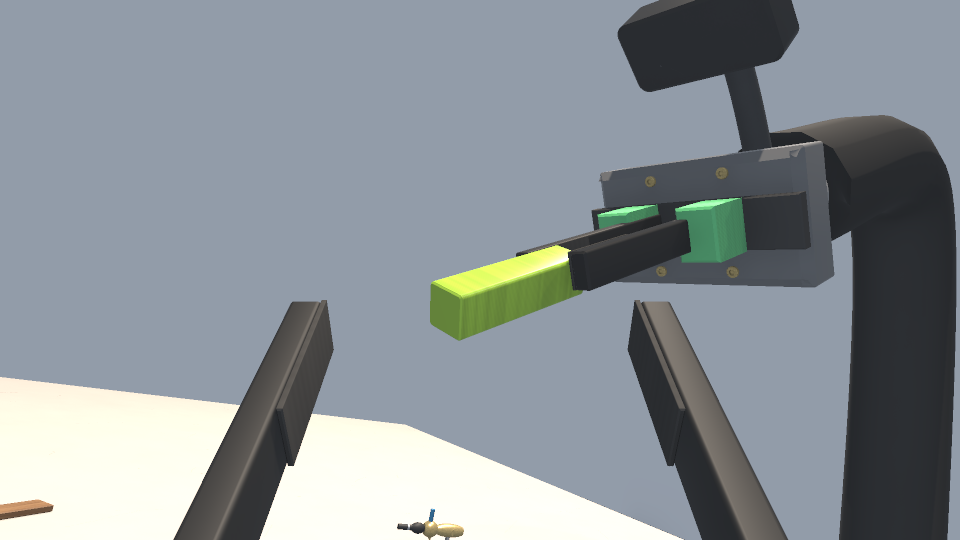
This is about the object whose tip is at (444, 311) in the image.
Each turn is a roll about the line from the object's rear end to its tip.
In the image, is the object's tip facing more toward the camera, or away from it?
toward

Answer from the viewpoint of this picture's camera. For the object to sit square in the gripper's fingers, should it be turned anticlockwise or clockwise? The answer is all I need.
anticlockwise

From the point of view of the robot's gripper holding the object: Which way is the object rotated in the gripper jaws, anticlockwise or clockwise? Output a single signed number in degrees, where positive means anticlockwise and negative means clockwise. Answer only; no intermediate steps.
18

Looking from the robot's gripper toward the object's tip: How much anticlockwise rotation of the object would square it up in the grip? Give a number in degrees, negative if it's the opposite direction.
-18

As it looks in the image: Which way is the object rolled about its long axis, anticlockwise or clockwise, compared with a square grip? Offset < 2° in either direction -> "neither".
clockwise
